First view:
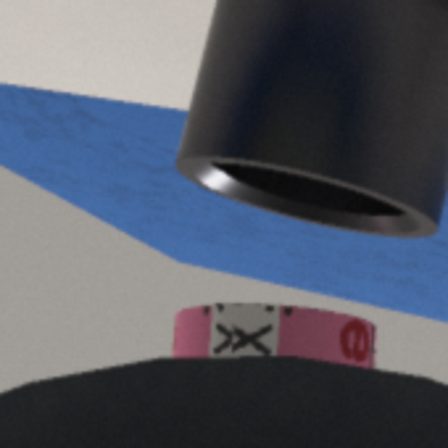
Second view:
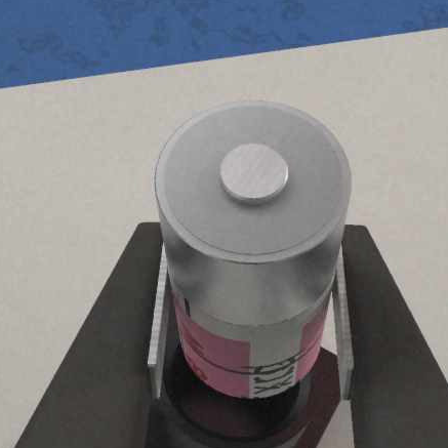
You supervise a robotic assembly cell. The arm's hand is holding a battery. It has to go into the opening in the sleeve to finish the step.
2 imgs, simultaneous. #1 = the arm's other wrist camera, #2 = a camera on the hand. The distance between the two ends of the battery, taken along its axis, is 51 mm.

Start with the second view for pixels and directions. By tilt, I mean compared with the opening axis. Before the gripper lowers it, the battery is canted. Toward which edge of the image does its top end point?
Left
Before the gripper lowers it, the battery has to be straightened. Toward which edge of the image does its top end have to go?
Right
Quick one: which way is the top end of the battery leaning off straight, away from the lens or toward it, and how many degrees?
Toward the lens, 8°
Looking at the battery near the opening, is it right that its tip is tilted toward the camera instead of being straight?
No
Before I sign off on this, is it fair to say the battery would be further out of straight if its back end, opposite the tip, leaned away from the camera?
No
